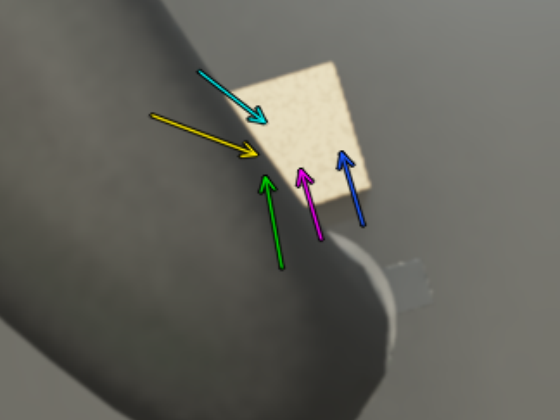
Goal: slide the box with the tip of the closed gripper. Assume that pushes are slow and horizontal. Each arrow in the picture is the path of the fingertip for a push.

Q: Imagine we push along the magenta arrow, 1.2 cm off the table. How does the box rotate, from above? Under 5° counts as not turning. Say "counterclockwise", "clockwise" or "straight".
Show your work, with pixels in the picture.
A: The push goes from (321, 239) to (300, 170).
In the picture, it goes mostly up.
The center of mass is at (292, 143).
The push's line passes through the center of mass.
Pushing up, through the center of mass, slides it with almost no turn.
Answer: straight
